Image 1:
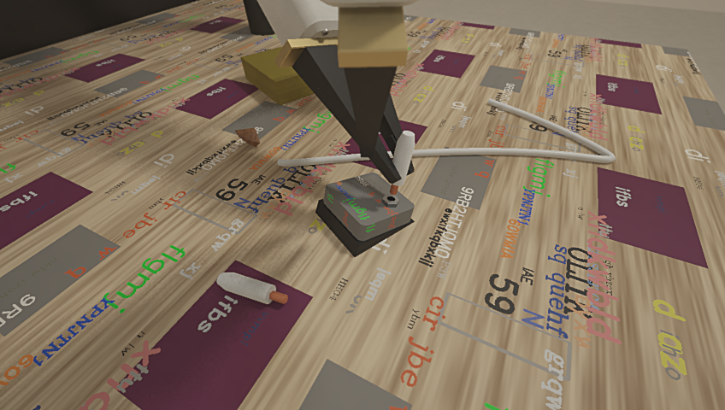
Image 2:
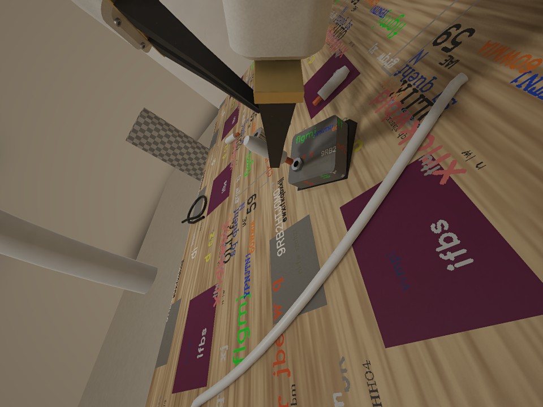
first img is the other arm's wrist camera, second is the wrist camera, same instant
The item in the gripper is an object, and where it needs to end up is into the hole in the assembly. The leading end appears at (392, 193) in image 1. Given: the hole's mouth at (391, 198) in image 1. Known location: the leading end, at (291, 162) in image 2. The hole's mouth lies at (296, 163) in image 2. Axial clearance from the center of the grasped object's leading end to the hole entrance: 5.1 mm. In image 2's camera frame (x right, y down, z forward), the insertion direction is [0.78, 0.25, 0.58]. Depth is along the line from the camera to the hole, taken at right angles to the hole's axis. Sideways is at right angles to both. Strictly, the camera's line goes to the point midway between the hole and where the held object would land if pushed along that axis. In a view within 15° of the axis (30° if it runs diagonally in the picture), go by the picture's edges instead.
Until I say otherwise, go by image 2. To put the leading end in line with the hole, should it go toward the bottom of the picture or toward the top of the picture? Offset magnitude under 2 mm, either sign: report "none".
none
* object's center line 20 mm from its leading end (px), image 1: (398, 170)
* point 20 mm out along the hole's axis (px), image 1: (396, 176)
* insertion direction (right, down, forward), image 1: [-0.15, 0.78, 0.60]
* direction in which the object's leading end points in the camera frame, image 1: [-0.15, 0.78, 0.60]
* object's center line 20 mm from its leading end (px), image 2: (274, 153)
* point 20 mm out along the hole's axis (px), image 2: (279, 155)
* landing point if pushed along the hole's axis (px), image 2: (296, 164)
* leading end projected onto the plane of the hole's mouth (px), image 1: (391, 198)
